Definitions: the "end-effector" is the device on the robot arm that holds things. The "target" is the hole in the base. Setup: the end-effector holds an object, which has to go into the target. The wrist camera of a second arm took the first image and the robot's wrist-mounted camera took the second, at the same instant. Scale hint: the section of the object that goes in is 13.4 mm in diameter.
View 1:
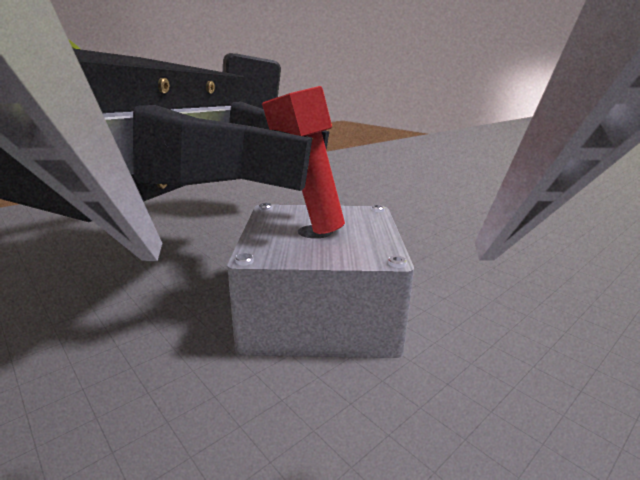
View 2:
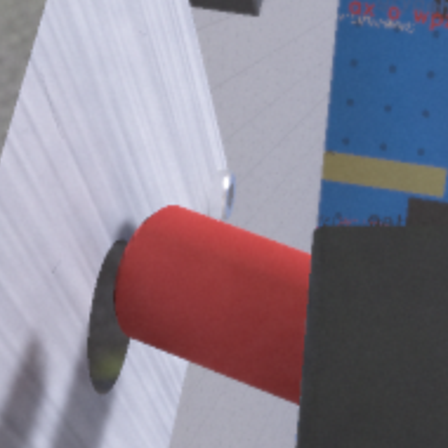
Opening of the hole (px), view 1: [315, 231]
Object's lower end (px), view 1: [329, 228]
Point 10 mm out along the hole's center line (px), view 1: [315, 208]
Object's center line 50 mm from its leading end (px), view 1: [295, 103]
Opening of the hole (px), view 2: [113, 317]
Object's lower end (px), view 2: [150, 270]
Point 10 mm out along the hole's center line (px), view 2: [219, 333]
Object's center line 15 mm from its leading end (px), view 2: [289, 323]
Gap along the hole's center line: 2 mm
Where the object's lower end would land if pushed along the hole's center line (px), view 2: [129, 267]
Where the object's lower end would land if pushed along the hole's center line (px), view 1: [329, 232]

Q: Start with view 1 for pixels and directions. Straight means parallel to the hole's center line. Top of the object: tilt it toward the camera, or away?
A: Toward

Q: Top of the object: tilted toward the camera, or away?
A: Away

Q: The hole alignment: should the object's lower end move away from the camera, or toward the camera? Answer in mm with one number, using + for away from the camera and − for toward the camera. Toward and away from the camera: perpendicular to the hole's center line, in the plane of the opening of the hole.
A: 1

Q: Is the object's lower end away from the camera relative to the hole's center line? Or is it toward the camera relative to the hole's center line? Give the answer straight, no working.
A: Toward

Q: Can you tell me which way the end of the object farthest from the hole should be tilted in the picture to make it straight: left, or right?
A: Right

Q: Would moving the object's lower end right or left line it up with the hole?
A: Left
